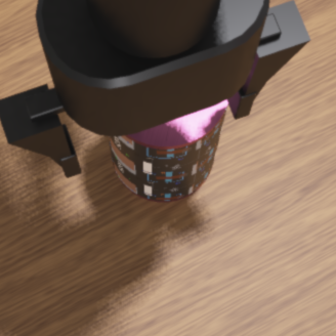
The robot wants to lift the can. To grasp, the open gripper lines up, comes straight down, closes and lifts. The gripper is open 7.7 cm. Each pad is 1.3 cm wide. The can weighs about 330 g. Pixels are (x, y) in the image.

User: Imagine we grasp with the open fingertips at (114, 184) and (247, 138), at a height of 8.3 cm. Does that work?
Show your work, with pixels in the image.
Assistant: Way in: clear.
The fingers overlap it by 3.9 cm from their tips.
They meet a corner or a slope.
That's too steep for friction to hold.
Answer: No.
